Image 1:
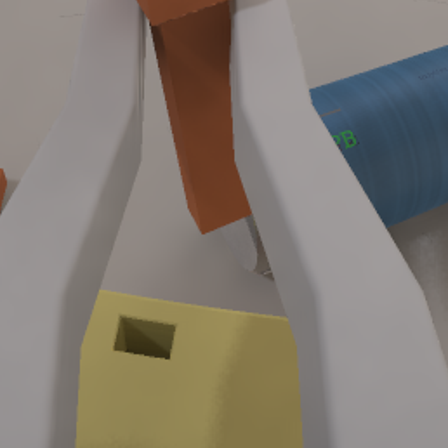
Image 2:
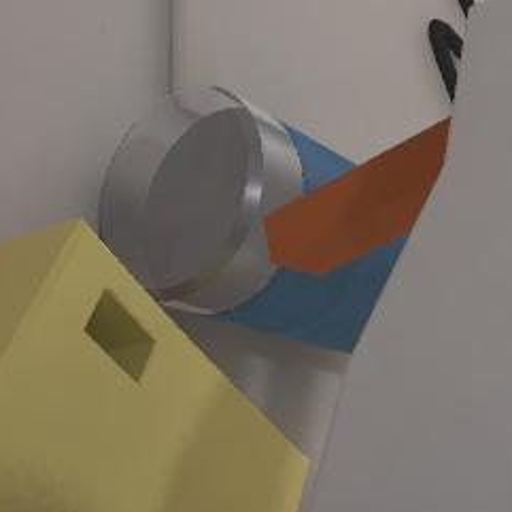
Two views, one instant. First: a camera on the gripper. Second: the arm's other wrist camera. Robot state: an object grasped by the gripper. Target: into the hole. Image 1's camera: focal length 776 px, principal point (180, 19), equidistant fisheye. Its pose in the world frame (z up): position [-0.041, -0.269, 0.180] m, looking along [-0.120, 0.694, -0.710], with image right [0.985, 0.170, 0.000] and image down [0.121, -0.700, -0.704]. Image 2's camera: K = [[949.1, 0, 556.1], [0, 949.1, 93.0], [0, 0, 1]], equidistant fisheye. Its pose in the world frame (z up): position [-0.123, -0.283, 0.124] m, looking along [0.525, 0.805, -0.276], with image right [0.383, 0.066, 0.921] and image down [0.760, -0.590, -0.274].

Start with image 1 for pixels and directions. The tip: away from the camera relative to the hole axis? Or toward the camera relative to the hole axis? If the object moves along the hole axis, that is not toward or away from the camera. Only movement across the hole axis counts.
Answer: away
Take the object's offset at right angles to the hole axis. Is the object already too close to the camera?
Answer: No
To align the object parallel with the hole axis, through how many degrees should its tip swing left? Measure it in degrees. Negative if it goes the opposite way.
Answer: 7.8
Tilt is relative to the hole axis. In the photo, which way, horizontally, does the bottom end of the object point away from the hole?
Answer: Right
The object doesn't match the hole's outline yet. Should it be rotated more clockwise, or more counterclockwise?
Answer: It should be rotated more clockwise.
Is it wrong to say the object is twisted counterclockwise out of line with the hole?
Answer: No
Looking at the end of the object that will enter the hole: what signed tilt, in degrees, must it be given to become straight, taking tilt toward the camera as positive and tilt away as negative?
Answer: -7.2°
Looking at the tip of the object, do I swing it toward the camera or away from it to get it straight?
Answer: Away
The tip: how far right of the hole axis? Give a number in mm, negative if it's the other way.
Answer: 15.4
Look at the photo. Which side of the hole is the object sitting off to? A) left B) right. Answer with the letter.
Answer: B
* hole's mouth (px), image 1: (144, 337)
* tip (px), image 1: (220, 212)
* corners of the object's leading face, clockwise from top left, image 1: (188, 209), (238, 189), (253, 214), (202, 235)
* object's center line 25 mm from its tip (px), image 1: (207, 129)
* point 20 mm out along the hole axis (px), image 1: (140, 298)
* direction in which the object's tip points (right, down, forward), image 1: [0.14, 0.78, 0.61]
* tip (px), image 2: (290, 247)
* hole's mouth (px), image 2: (122, 335)
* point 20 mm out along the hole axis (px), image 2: (231, 314)
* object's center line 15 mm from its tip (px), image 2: (366, 209)
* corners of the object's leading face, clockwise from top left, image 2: (261, 218), (309, 232), (319, 276), (270, 264)
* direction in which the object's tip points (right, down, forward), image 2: [-0.85, 0.45, 0.27]
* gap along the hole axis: 13.6 mm
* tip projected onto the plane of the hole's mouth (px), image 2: (223, 264)
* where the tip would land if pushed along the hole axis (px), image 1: (218, 243)
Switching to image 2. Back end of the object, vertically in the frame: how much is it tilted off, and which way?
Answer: 10.5°, up
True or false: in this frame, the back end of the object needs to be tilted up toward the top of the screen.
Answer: False
